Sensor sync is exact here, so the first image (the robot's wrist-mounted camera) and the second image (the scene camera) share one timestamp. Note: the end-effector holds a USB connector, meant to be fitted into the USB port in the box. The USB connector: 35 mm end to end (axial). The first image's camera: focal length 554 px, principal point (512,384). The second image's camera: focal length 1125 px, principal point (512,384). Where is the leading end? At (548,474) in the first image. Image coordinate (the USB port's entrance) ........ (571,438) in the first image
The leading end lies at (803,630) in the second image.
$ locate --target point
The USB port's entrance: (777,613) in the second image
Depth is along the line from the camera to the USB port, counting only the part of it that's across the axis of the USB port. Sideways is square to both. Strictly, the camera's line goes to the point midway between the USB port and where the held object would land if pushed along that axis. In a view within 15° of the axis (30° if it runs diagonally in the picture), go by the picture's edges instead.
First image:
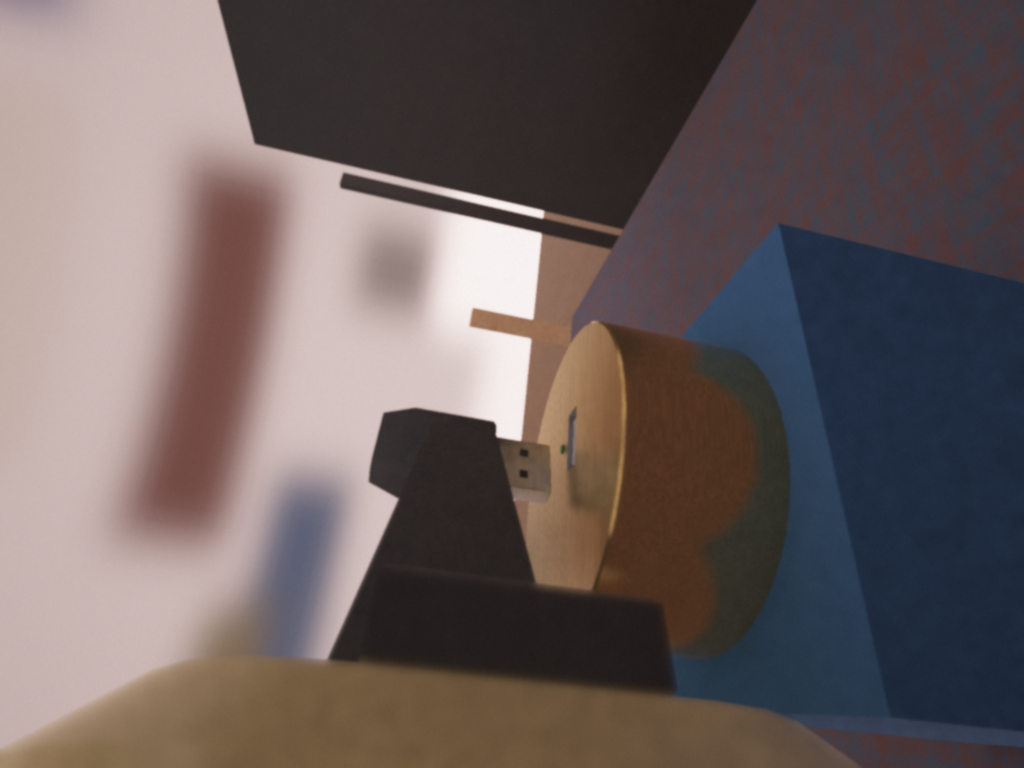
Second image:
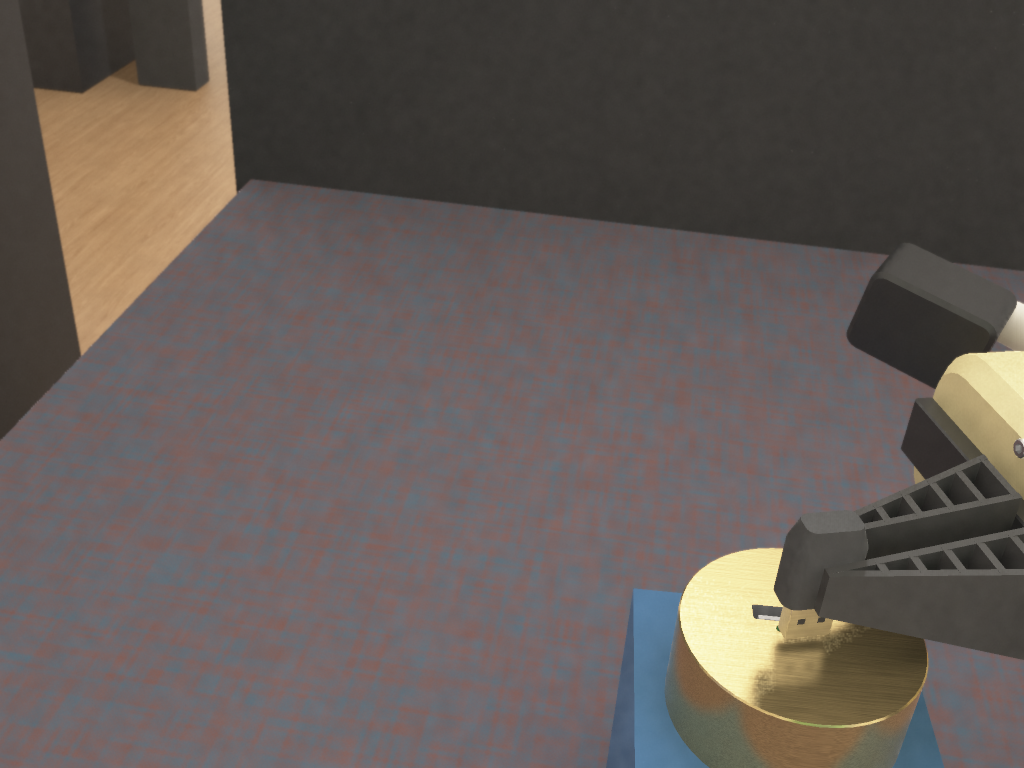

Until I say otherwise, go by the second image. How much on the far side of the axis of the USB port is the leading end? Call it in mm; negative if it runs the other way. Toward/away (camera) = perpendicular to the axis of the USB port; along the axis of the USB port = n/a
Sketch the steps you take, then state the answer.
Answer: The second image: leading end at (803,630), USB port at (777,613)
The first image: leading end at (548,474), USB port at (571,438)
Let g be the gap along the axis, d the offset away from the second image's camera, and s the offset to the right in the second image
s ≈ 7.1 mm
In the second image it looks -2.3 mm out along the axis: 0.75 g + 0.67 d - 0.01 s = -2.3
In the first image it looks 3.6 mm out along the axis: 0.96 g - 0.26 d - 0.04 s = 3.6
Solving: g = 2.4 mm, d = -6.0 mm
Answer: -6.0

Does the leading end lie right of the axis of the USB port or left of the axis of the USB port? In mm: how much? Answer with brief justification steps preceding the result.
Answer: Leading end at (803,630), USB port at (777,613)
Gap along the axis ≈ 2.4 mm
Pushed straight in, it lands at (801,637)
Its miss has a component of 29.1 px right
Scale that way ≈ 4.12 px/mm
Offset = 29.1 / 4.12 = 7.1 mm
Answer: right, 7.1 mm

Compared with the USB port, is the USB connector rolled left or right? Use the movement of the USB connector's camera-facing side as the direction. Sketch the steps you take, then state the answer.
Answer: Across its leading end, its midline runs from (780,633) to (825,628)
Matched to the USB port, that would run from (779,628) to (827,633)
So it's rolled about 15° right
Answer: right
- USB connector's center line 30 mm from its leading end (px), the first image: (402,450)
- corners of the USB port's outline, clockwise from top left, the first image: (576,404), (574,463), (566,473), (568,416)
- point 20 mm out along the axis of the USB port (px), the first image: (472,421)
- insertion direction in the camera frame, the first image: [0.97, 0.18, 0.14]
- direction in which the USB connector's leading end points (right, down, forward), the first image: [0.97, 0.18, 0.14]
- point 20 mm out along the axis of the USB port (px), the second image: (792,554)
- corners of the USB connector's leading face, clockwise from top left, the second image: (777,626), (821,622), (829,635), (784,639)
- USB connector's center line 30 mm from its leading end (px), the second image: (828,538)
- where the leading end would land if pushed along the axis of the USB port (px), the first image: (559,475)
